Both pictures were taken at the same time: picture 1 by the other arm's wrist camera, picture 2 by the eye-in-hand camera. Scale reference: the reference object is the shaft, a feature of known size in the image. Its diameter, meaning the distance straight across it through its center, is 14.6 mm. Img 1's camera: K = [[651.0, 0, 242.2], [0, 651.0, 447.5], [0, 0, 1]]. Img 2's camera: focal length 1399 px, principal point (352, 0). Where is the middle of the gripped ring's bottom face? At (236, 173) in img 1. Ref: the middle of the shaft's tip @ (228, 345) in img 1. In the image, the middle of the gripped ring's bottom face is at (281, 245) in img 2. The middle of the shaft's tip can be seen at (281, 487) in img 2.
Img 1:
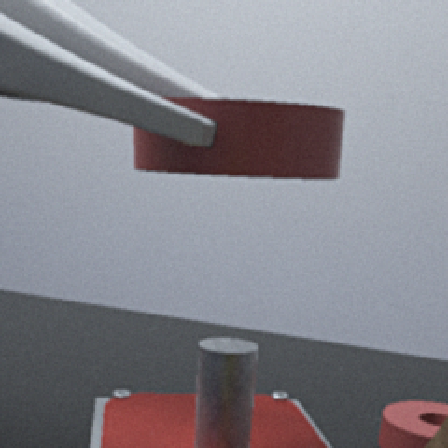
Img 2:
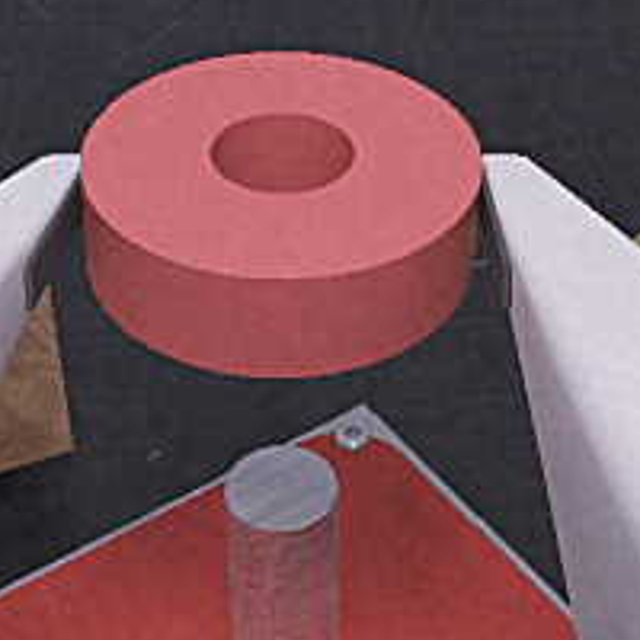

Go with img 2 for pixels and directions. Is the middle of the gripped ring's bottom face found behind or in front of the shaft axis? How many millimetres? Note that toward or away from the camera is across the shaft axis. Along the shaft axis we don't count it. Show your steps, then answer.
Img 2: bottom at (281, 245), shaft at (281, 487)
Img 1: bottom at (236, 173), shaft at (228, 345)
Let g be the gap along the axis, d the offset away from img 2's camera, and s the offset to the right in img 2
s ≈ 0.9 mm
In img 2 it looks 26.8 mm out along the axis: 0.69 g + 0.72 d = 26.8
In img 1 it looks 37.5 mm out along the axis: 0.97 g - 0.09 d - 0.22 s = 37.5
Solving: g = 38.9 mm, d = 0.0 mm
Final answer: 0.0 mm
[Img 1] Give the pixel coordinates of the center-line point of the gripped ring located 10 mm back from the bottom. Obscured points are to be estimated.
(238, 123)
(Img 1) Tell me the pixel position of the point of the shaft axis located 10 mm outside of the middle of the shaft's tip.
(230, 304)
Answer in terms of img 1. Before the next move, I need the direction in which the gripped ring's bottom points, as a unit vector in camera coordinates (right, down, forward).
[-0.04, 0.91, 0.41]
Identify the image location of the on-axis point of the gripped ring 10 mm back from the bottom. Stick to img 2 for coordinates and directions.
(282, 174)
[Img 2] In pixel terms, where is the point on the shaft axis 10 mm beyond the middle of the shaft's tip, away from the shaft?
(279, 429)
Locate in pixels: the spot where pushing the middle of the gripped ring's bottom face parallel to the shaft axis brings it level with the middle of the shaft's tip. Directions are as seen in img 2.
(288, 487)
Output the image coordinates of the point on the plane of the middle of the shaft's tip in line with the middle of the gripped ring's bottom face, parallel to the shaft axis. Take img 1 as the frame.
(226, 345)
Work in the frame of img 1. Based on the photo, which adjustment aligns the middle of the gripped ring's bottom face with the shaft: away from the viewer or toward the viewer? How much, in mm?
Away, 0.8 mm
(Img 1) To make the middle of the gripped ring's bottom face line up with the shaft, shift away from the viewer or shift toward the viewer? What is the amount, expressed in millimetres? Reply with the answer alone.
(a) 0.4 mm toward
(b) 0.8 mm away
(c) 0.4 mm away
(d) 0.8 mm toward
b
